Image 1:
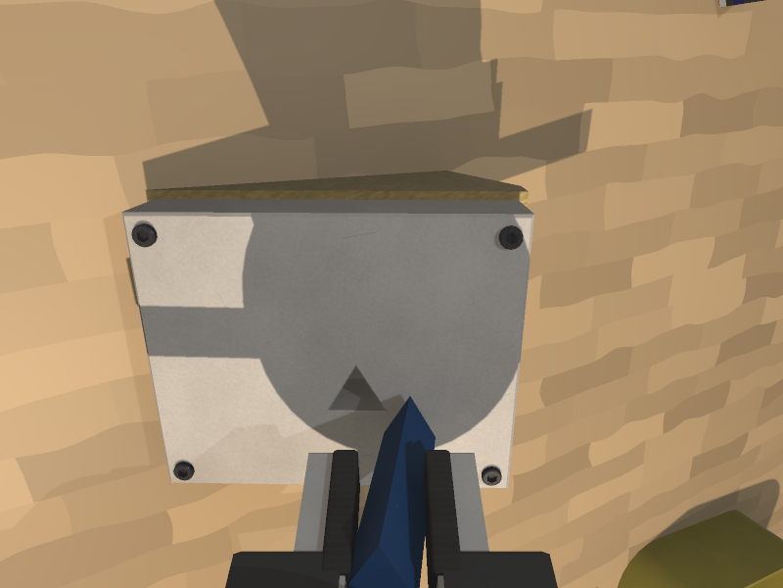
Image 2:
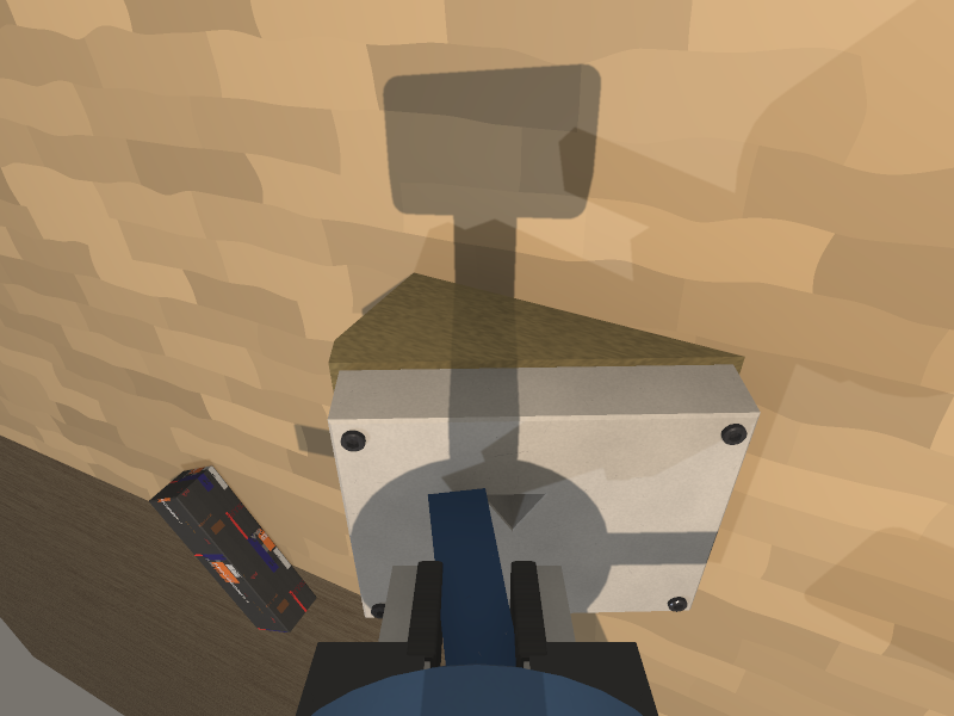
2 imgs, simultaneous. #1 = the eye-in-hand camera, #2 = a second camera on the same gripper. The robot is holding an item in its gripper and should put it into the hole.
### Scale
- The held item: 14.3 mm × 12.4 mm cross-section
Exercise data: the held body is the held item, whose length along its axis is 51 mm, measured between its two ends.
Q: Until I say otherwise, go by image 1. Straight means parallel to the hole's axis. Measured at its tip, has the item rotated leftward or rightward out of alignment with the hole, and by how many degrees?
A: Rightward, 6.7°

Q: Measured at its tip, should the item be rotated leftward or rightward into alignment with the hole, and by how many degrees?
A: Leftward, 6.7°

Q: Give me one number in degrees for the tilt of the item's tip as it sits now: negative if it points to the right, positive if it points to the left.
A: -6.7°

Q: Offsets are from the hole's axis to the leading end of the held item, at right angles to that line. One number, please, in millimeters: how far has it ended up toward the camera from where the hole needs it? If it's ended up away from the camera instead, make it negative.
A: -4.9 mm

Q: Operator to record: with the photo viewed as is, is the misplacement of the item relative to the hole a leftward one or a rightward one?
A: Rightward

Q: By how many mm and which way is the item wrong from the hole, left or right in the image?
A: 15.1 mm right
